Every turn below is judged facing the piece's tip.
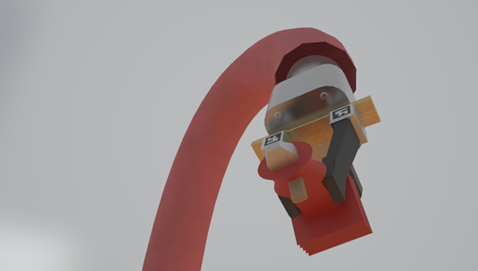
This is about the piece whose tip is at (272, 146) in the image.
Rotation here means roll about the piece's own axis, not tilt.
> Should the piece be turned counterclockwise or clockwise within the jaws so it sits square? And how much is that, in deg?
5° clockwise
